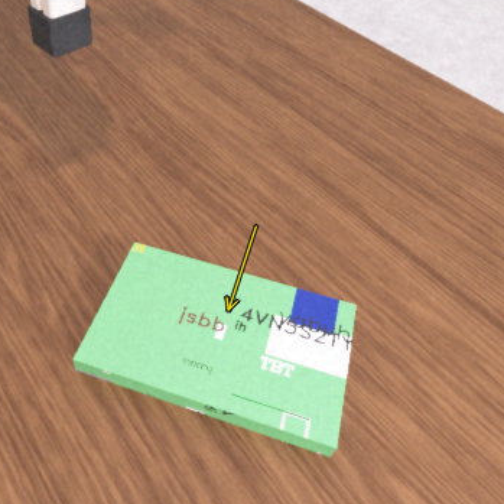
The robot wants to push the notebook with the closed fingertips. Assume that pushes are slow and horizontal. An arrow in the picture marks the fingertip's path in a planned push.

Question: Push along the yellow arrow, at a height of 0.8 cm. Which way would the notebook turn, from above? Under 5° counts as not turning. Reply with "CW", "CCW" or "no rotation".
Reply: no rotation
